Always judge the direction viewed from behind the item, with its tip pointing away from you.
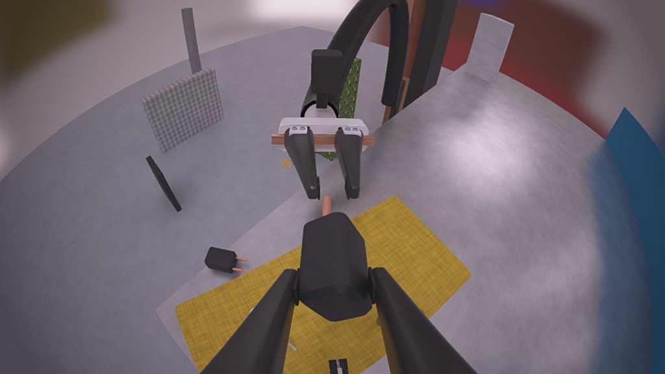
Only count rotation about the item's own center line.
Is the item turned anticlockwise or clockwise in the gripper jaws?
Anticlockwise
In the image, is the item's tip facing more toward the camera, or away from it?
Away
